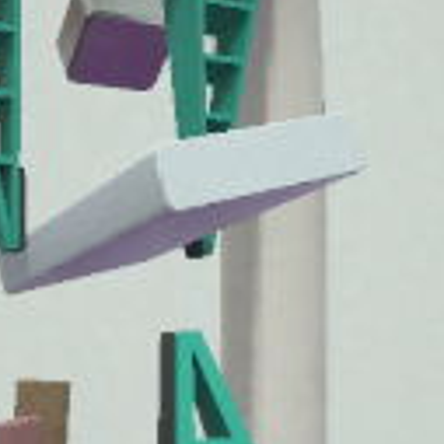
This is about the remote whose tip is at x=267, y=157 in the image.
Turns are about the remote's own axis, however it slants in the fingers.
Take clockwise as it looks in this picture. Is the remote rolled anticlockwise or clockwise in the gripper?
Anticlockwise
